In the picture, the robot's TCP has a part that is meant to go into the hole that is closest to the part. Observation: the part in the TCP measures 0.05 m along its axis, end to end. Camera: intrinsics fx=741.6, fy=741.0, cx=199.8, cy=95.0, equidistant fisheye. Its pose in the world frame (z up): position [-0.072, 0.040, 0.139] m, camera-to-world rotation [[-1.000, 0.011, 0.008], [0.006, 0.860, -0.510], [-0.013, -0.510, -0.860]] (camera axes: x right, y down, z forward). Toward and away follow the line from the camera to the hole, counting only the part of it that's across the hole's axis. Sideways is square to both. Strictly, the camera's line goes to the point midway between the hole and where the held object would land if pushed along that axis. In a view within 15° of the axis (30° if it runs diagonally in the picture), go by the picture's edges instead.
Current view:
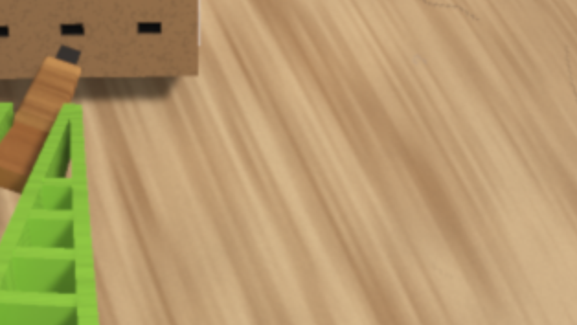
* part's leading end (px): [70, 51]
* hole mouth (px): [72, 29]
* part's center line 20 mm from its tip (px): [51, 93]
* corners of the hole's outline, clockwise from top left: [60, 24], [82, 24], [83, 34], [61, 34]
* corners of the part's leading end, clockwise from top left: [61, 44], [81, 51], [78, 59], [59, 52]
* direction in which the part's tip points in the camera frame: [0.00, -0.41, 0.91]
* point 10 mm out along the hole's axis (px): [63, 47]
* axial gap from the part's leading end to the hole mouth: 3.8 mm
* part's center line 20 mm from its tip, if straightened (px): [51, 93]
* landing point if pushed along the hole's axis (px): [73, 45]
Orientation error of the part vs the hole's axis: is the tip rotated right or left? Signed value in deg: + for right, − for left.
0
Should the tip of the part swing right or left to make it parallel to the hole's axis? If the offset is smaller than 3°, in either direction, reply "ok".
ok
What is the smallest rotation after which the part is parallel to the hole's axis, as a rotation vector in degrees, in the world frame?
[0, 0, 0]
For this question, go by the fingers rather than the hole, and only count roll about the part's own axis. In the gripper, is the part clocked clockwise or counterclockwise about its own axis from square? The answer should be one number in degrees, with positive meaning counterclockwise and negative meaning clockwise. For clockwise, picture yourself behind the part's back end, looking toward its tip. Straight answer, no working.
-20
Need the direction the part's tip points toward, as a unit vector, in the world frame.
[0.00, -0.82, -0.57]
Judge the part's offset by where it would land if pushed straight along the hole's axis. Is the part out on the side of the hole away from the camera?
Yes
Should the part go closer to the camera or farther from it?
Closer
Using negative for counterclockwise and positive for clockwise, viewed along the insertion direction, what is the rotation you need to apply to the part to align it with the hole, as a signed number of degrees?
-21°
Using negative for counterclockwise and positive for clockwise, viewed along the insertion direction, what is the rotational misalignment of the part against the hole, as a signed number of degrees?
+21°
